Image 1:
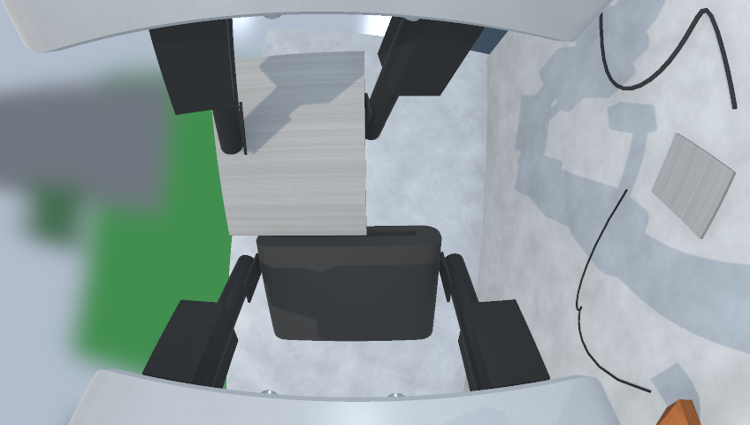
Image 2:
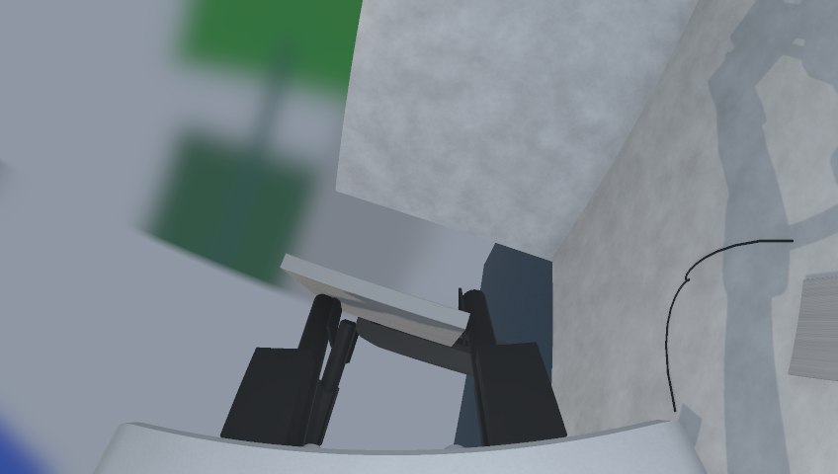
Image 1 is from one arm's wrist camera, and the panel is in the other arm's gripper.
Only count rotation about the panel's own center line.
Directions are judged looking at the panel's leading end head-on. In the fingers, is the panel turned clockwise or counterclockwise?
counterclockwise

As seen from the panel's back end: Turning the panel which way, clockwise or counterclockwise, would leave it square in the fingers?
counterclockwise

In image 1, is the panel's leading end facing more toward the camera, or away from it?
away

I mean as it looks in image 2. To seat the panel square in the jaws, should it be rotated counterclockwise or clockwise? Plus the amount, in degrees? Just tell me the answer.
counterclockwise, 20 deg
